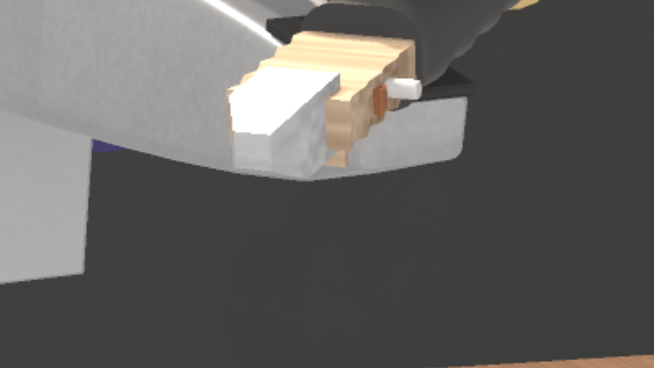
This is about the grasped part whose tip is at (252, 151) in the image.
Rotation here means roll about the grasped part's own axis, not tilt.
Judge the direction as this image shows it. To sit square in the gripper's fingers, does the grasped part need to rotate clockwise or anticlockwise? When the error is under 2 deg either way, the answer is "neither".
Clockwise

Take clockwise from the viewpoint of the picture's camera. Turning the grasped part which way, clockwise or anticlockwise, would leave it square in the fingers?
Clockwise

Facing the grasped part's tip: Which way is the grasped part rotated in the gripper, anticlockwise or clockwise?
Anticlockwise
